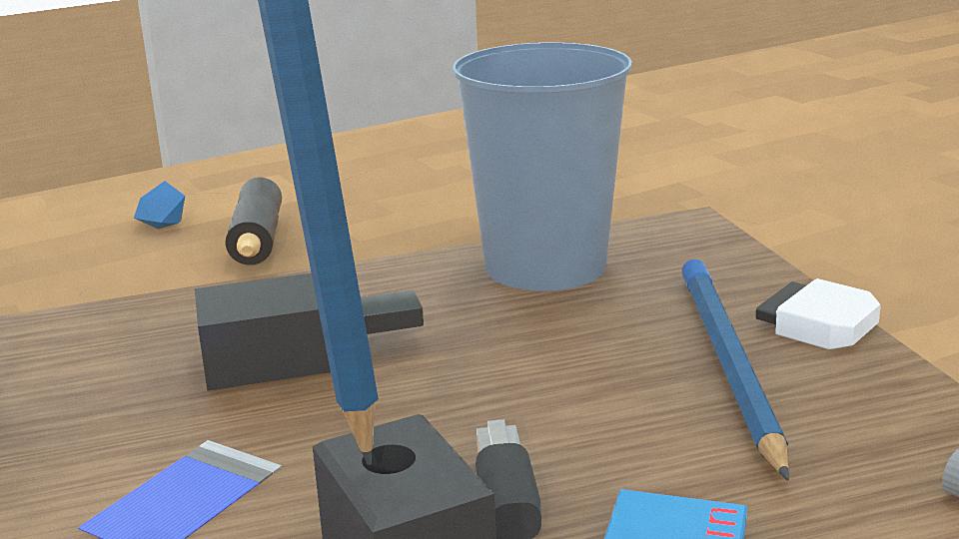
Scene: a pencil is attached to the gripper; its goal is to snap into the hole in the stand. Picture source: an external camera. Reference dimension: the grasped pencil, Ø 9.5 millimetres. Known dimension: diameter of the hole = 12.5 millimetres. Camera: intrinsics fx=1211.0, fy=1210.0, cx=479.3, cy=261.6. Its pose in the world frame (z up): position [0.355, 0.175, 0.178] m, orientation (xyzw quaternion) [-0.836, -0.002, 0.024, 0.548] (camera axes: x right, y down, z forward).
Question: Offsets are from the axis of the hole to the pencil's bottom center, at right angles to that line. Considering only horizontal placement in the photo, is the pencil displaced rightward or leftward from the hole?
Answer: It's displaced leftward.
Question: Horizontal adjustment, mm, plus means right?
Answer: 4.5 mm
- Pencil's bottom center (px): (369, 464)
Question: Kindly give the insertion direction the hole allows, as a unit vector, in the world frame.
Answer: [0.00, 0.00, -1.00]
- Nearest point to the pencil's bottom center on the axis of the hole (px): (388, 453)
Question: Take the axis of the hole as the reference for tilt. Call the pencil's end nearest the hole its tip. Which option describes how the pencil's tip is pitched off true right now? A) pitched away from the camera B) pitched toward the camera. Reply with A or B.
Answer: A
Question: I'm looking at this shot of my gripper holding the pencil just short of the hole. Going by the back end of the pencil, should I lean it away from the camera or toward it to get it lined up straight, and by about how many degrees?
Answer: Away from the camera, 4°
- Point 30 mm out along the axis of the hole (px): (379, 343)
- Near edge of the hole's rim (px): (390, 473)
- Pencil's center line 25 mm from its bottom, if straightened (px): (360, 367)
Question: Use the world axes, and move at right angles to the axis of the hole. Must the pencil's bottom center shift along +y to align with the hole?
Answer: Yes
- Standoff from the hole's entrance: 1.6 mm
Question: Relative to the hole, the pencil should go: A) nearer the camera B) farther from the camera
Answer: B
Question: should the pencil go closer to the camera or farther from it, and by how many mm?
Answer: farther from the camera, 3.7 mm
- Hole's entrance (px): (388, 459)
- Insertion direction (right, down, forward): [0.04, 0.92, 0.40]
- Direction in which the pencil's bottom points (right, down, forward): [0.11, 0.88, 0.47]
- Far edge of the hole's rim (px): (387, 444)
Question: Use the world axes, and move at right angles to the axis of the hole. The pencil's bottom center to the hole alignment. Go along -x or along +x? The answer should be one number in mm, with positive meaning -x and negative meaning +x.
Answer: -3.9
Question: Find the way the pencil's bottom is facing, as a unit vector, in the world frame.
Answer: [0.07, 0.08, -0.99]
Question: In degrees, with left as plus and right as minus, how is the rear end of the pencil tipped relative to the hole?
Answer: +4°
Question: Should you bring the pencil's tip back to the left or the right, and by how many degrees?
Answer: The left, 4°
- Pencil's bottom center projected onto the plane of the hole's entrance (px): (369, 469)
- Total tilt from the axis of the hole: 6 degrees
